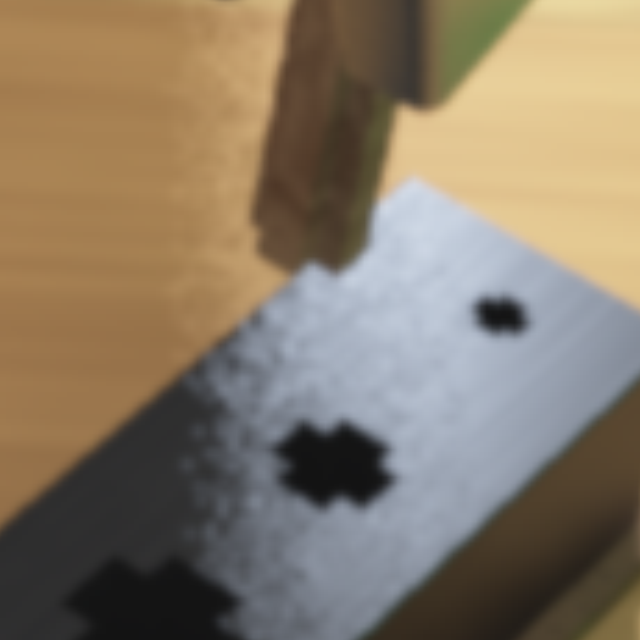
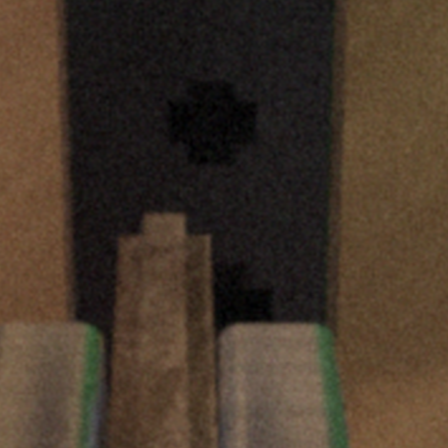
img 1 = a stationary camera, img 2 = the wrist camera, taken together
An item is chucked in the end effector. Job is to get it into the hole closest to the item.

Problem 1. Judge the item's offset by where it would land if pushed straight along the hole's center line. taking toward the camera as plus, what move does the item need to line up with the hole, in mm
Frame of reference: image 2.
+2.6 mm
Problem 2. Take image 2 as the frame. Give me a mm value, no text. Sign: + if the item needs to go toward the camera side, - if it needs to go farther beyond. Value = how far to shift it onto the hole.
2.6
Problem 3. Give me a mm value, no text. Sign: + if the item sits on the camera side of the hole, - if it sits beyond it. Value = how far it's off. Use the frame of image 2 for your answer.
-2.6
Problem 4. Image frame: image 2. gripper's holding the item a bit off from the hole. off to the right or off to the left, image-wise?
to the left
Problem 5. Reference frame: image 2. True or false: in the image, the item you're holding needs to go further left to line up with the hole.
False
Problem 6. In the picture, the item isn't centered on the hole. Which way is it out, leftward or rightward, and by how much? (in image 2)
Leftward, 3.9 mm
